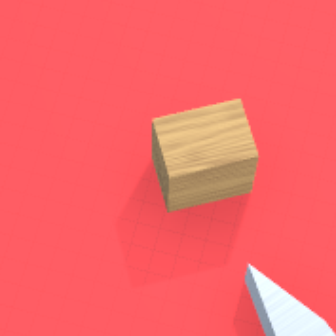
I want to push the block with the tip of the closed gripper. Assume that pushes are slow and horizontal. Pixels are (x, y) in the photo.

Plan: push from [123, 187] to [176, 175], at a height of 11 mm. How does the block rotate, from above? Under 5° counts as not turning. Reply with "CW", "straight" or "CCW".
straight
